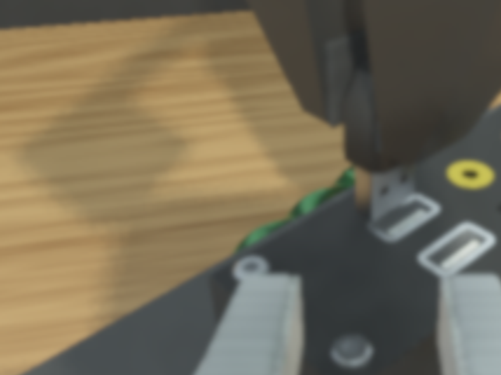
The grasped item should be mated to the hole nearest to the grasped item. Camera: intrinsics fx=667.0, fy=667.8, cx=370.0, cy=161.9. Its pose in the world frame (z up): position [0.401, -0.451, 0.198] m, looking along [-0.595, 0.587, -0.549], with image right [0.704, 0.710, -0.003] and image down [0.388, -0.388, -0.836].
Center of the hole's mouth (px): (403, 217)
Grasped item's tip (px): (385, 204)
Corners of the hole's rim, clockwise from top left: (370, 225), (415, 197), (435, 208), (390, 238)
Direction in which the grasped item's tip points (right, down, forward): [0.01, 0.83, 0.56]
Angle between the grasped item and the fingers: 1.5°
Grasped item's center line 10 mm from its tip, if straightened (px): (386, 161)
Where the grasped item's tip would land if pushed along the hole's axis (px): (385, 210)

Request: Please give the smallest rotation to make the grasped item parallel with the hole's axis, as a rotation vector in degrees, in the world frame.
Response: [-1, 0, 0]

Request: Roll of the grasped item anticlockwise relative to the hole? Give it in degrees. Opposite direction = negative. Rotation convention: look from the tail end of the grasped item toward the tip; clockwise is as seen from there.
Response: 0.0

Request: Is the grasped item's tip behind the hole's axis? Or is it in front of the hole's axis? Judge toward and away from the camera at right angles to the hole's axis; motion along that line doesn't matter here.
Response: Behind

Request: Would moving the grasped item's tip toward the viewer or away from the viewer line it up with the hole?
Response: Toward

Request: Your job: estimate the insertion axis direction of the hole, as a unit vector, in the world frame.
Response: [0.00, 0.00, -1.00]
